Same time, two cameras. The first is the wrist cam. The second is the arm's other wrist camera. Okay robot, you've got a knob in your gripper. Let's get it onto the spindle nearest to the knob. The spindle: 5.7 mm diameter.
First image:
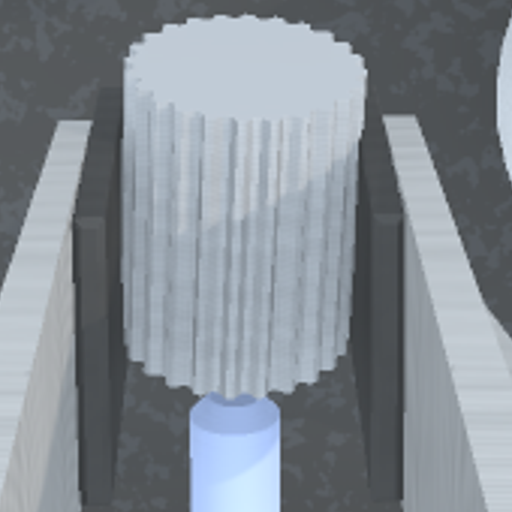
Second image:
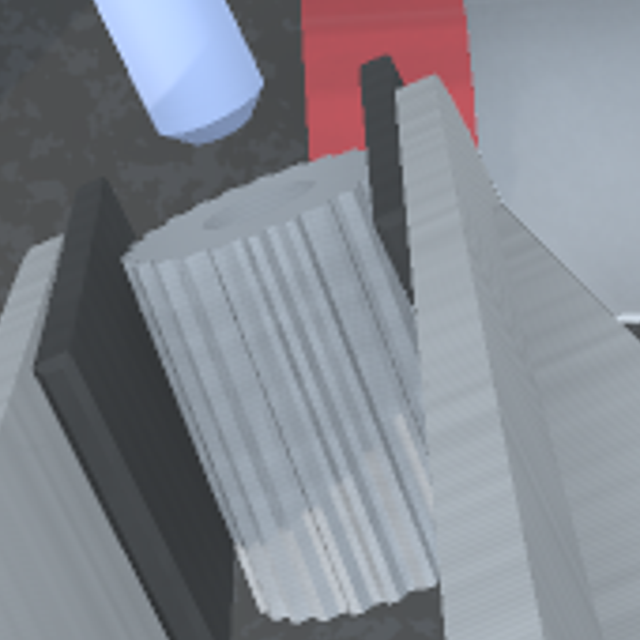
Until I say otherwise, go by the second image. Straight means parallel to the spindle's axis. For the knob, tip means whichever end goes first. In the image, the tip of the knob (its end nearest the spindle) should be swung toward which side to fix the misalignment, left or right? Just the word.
left
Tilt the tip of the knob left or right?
Left
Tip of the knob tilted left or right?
Right
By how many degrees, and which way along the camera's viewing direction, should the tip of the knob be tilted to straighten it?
8° toward the camera
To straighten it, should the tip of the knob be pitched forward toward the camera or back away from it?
The tip should be pitched forward toward the camera.
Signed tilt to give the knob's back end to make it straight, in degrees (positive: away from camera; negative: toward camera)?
+8°
